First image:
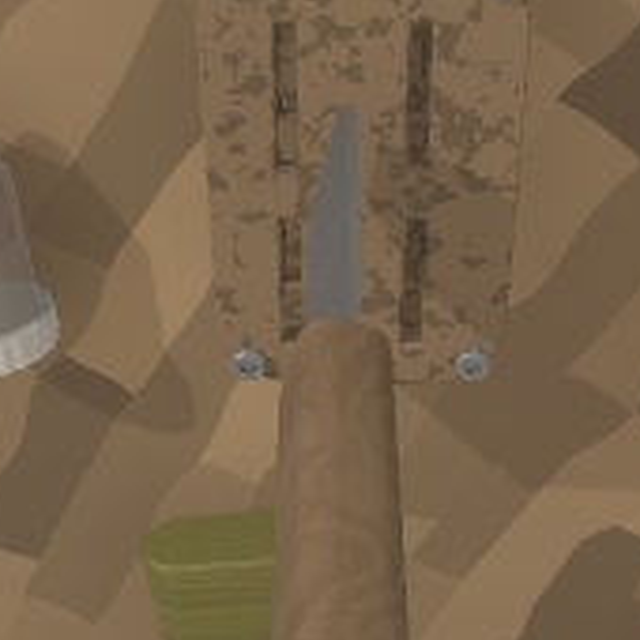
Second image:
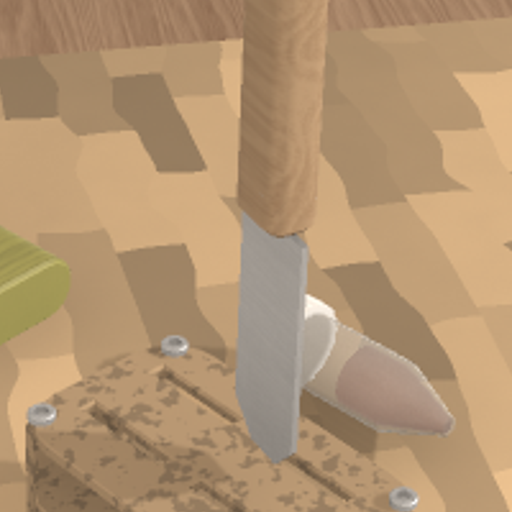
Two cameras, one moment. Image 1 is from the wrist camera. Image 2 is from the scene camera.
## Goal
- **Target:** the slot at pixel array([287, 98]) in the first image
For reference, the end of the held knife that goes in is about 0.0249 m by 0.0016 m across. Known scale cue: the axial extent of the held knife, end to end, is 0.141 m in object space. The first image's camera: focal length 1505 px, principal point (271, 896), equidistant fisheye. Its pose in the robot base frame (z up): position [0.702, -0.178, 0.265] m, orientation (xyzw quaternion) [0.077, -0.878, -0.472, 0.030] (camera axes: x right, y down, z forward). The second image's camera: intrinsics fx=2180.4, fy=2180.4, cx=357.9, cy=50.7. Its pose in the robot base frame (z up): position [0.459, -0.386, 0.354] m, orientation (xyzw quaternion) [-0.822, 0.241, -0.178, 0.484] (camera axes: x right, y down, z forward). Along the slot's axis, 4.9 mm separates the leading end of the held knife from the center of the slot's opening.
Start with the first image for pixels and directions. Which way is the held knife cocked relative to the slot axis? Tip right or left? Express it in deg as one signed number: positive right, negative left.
0.0
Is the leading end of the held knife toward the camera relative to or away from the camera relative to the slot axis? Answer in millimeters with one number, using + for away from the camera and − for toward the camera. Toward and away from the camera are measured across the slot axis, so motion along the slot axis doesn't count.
7
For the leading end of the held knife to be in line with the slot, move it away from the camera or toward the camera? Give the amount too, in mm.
toward, 7 mm
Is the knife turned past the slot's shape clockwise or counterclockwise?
clockwise
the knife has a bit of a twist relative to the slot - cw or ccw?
cw
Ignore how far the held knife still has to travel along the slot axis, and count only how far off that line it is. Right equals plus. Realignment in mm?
-7 mm
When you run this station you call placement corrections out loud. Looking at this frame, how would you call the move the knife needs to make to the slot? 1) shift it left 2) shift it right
1
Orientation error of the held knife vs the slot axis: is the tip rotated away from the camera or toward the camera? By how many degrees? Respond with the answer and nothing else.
0.0°
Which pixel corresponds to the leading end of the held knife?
(329, 148)
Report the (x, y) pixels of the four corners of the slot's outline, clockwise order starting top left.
(275, 25), (296, 24), (299, 168), (279, 168)
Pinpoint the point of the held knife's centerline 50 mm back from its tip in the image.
(333, 319)
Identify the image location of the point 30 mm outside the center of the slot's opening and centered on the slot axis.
(285, 186)
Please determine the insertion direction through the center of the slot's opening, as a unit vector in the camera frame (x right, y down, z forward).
[0.02, -0.83, 0.55]
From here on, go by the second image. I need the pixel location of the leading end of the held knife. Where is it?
(264, 450)
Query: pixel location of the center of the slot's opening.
(305, 469)
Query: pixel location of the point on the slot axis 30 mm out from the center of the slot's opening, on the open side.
(311, 361)
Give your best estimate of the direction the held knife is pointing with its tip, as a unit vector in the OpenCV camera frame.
[-0.06, 0.88, 0.47]
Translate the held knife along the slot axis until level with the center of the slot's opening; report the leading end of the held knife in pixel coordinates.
(263, 467)
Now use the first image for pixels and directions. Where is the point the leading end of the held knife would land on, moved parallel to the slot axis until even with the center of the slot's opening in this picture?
(329, 134)
